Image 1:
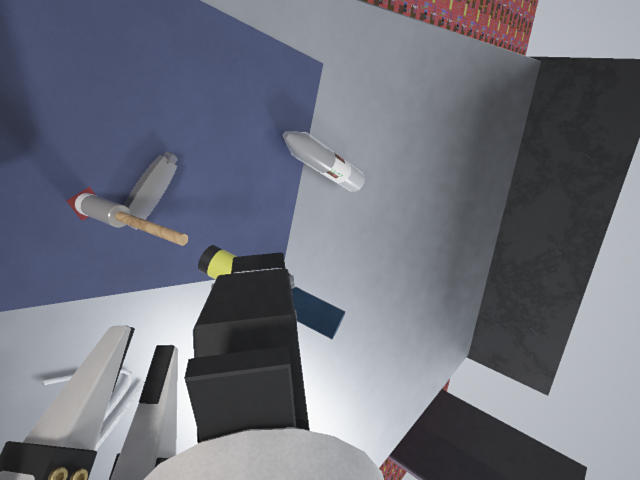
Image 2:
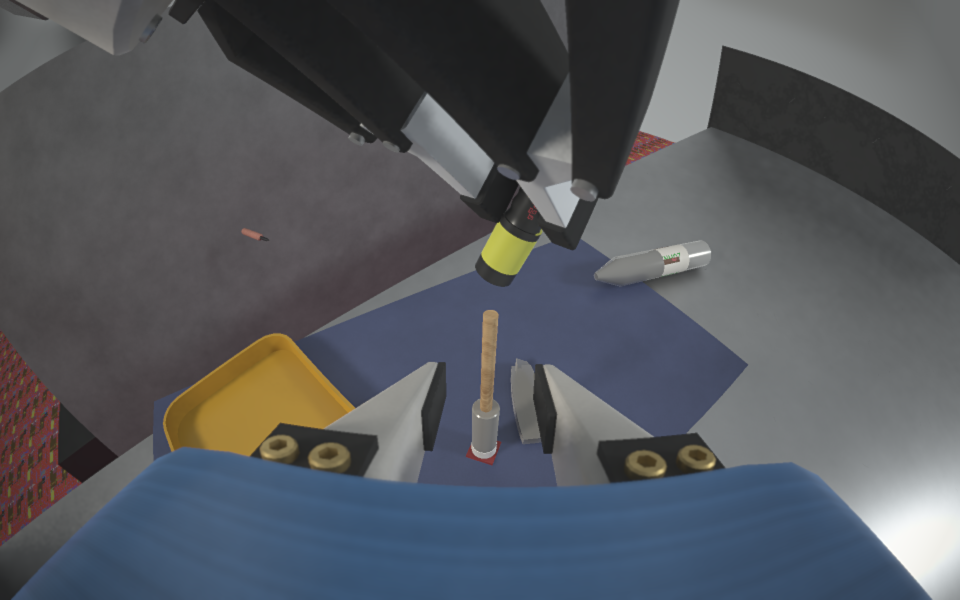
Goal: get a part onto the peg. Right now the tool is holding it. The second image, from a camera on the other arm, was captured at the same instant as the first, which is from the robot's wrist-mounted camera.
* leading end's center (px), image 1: (206, 257)
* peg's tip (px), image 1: (183, 239)
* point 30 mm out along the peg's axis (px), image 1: (221, 254)
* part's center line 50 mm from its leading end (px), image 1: (294, 302)
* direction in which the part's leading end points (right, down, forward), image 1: [-0.89, -0.42, 0.18]
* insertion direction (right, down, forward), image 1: [-0.82, -0.23, 0.53]
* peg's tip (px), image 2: (490, 314)
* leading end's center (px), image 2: (493, 273)
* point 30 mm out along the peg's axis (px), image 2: (493, 248)
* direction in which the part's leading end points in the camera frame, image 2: [-0.42, 0.72, 0.56]
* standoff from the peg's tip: 22 mm
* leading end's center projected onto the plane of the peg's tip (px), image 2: (491, 321)
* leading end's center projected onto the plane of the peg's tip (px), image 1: (178, 246)
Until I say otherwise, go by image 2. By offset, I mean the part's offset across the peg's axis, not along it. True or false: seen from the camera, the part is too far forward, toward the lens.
True
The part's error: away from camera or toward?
Toward the camera.
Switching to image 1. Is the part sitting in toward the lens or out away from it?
in
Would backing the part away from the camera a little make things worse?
No
